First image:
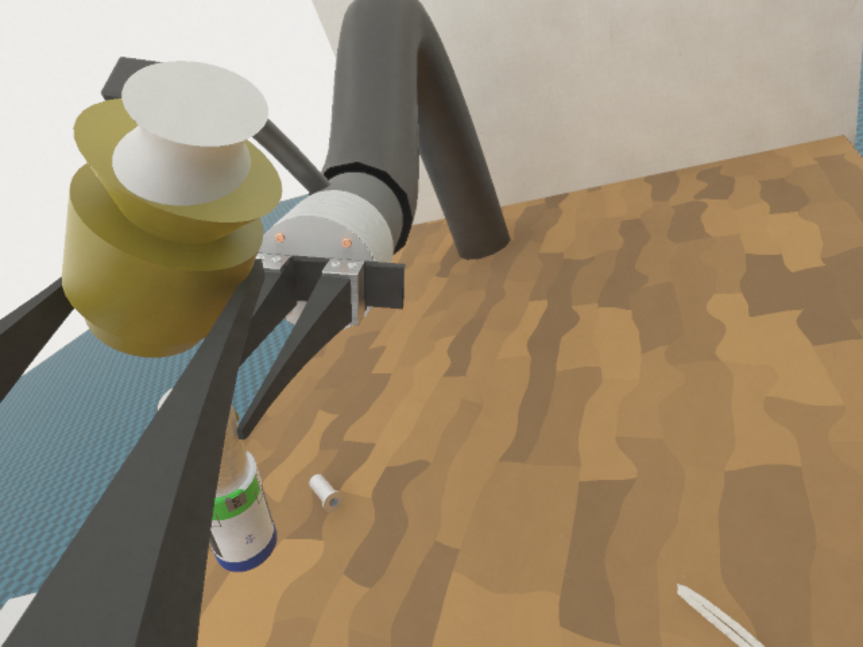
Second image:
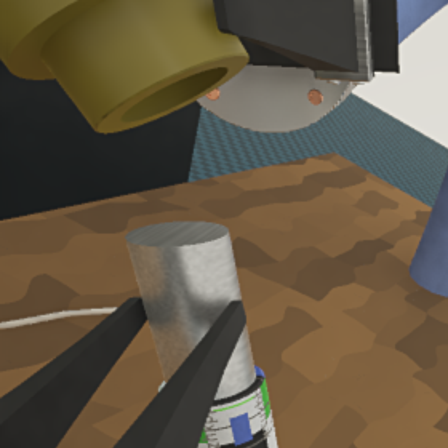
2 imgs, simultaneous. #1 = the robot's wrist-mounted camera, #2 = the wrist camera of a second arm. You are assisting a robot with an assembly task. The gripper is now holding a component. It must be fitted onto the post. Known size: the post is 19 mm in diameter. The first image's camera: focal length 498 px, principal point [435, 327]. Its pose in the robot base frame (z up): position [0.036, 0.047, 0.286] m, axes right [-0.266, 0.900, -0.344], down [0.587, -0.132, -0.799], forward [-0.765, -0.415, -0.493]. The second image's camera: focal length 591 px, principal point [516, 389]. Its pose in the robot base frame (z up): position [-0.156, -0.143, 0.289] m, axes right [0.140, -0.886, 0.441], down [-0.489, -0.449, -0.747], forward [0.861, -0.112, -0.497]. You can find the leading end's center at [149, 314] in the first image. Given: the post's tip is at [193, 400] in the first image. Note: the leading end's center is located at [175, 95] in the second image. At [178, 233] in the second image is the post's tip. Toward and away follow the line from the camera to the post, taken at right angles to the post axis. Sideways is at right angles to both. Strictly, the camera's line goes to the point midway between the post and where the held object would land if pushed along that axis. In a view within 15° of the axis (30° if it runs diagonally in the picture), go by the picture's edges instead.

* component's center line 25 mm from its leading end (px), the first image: [166, 247]
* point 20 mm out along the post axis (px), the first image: [174, 348]
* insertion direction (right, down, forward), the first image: [-0.04, 0.79, 0.62]
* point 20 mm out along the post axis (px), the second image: [154, 128]
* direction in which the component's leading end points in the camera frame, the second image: [0.43, 0.79, 0.44]
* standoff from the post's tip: 26.5 mm
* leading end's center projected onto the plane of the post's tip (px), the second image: [206, 242]
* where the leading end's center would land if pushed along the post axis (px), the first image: [176, 385]
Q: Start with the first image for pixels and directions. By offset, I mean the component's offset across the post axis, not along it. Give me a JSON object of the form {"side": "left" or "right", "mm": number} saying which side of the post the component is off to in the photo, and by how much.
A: {"side": "left", "mm": 2.7}
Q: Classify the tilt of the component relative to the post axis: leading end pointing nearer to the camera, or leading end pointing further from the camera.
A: further
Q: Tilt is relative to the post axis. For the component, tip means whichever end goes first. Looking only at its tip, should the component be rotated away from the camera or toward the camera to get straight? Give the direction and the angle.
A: Toward the camera, 20°
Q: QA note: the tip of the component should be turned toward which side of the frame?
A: Right
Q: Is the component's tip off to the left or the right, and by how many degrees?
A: The left, 20°
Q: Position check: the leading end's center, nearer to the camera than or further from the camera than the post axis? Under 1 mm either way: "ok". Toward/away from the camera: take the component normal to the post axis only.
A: further
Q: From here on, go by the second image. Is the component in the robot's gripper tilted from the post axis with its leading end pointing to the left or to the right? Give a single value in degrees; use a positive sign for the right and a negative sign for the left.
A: 24
